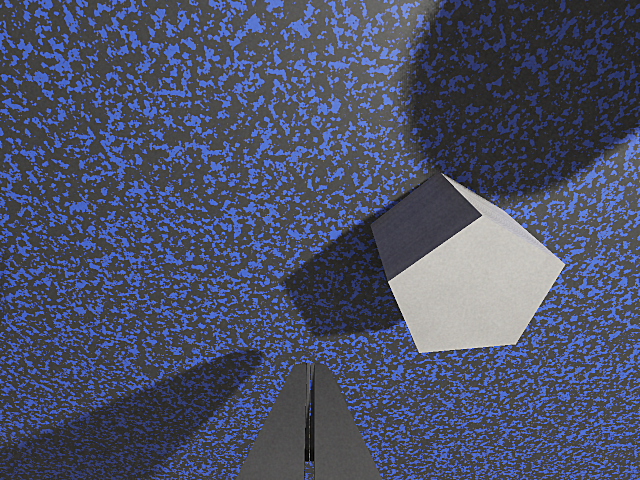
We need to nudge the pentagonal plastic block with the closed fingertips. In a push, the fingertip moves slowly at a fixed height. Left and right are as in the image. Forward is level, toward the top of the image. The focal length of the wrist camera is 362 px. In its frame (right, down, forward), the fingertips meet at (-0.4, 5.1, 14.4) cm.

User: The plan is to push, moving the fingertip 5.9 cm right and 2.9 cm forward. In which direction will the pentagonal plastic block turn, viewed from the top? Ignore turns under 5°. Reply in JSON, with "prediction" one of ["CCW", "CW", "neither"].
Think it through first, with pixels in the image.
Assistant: The push goes from (310, 368) to (471, 310).
In the image, it goes mostly right.
The center of mass is at (452, 262). Projected to the push's height, it's at (462, 278).
The push's line passes below the center of mass.
Pushing right, below the center of mass, turns it counterclockwise.
Answer: {"prediction": "CCW"}

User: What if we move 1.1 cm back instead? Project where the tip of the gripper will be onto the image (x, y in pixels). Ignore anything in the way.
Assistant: (310, 388)

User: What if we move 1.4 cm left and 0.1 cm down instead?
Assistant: (274, 366)

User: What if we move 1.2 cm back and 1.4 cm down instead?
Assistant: (311, 363)

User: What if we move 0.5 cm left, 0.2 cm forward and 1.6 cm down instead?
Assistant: (298, 336)

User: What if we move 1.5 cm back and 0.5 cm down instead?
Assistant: (311, 384)
